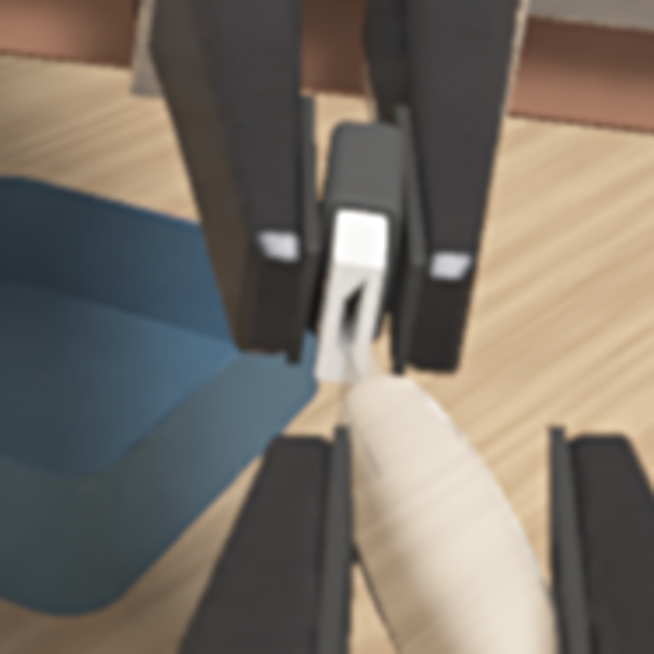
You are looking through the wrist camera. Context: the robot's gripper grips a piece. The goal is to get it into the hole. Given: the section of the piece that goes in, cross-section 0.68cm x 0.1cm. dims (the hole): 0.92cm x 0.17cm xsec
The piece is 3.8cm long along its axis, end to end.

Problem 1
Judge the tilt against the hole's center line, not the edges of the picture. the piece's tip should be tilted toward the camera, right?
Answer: no
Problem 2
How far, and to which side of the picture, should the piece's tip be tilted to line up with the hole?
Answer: 20.1° to the right
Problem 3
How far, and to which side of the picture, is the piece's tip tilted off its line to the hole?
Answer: 20.1° to the left
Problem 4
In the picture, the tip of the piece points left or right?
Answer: left
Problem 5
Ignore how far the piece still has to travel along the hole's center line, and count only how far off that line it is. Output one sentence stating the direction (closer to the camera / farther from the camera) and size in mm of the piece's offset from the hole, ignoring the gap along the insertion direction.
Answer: The piece is 1.4 mm closer to the camera.
